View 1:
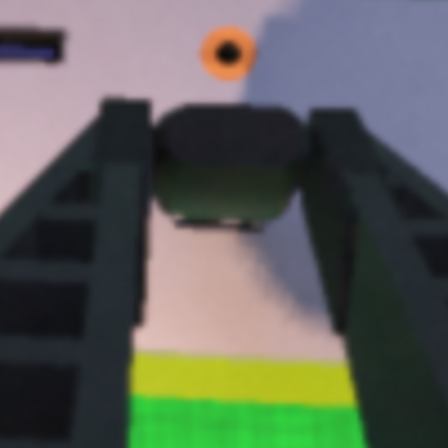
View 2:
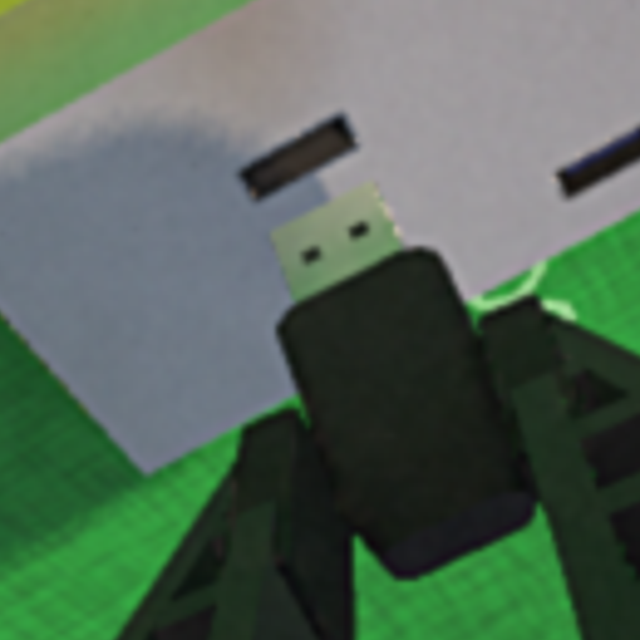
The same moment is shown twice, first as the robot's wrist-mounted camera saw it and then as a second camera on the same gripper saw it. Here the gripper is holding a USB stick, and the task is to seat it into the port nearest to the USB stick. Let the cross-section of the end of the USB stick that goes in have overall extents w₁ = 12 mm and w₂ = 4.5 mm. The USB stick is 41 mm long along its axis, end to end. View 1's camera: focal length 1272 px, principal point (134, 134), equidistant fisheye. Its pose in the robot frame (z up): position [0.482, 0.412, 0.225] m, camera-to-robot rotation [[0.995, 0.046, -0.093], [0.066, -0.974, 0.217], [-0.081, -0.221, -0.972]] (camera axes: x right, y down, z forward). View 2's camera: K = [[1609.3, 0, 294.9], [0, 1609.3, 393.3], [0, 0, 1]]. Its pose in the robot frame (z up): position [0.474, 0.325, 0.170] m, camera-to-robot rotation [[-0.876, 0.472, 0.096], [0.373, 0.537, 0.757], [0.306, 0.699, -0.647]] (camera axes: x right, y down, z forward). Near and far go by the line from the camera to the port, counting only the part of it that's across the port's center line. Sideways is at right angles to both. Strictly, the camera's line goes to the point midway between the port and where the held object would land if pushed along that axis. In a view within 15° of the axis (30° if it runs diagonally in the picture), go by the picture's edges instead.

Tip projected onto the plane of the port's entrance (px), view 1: (219, 217)
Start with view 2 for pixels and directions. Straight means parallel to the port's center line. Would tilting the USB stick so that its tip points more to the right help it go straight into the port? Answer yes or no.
no
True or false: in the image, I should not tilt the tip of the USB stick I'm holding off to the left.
False
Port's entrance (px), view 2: (297, 158)
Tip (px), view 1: (218, 204)
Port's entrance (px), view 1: (220, 209)
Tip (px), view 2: (327, 218)
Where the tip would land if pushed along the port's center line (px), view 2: (293, 151)
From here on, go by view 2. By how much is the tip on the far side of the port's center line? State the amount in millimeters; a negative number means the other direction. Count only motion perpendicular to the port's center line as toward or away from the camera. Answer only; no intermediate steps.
-1.2
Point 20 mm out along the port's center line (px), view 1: (218, 184)
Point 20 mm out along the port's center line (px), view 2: (359, 281)
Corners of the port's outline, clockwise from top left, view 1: (178, 190), (264, 194), (262, 229), (176, 224)
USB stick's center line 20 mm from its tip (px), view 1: (225, 175)
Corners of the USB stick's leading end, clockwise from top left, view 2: (266, 232), (372, 177), (387, 204), (284, 258)
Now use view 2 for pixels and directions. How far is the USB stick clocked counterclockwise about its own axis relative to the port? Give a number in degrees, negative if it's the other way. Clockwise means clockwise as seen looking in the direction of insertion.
1
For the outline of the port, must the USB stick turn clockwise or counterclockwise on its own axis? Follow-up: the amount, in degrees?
1° clockwise
